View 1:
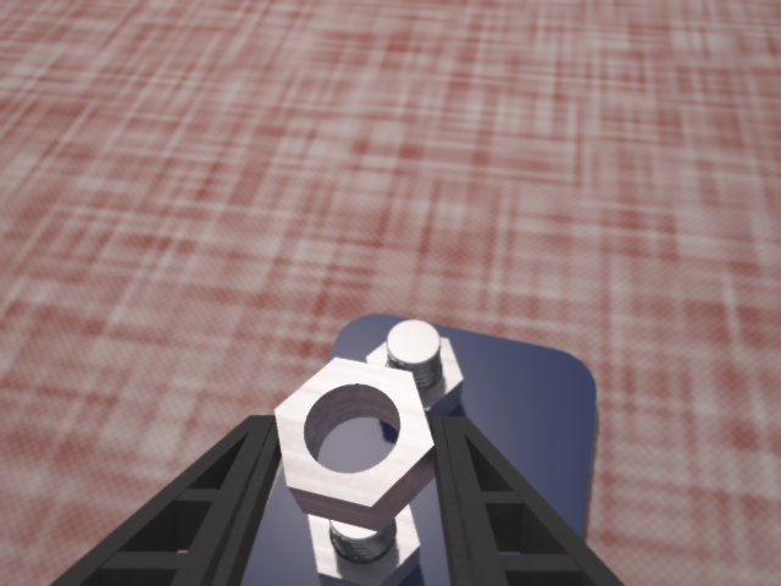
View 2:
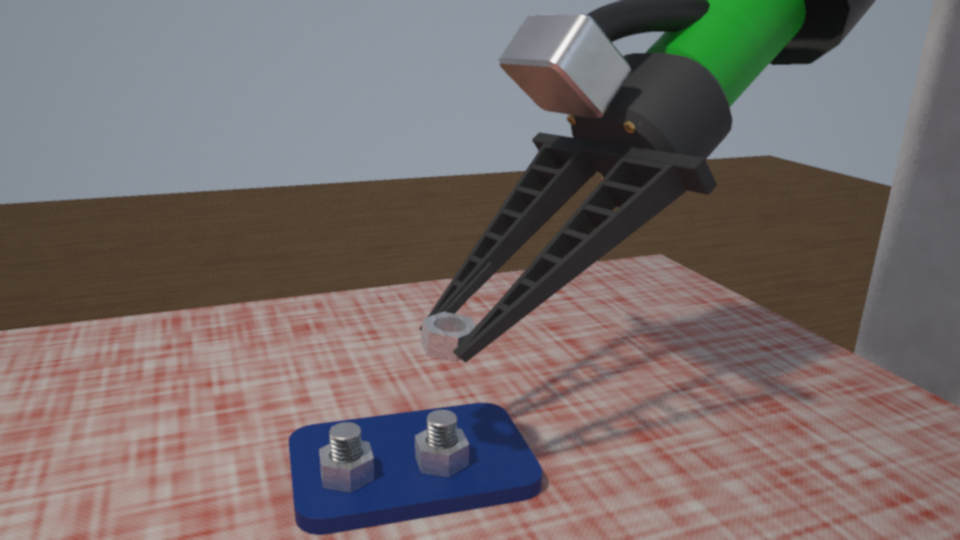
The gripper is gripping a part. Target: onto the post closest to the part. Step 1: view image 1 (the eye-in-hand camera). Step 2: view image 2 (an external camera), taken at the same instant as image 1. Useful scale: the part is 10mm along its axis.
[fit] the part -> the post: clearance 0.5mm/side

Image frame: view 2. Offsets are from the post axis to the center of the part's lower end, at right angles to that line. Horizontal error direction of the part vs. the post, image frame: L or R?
R
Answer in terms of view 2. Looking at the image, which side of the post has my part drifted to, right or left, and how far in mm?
Right, 2.2 mm
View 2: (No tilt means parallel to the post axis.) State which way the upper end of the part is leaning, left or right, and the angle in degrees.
Right, 4 degrees
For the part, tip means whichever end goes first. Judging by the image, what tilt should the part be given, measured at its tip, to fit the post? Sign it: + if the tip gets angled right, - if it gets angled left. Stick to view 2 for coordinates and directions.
4°
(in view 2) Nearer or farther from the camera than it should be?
farther
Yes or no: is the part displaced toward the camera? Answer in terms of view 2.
No
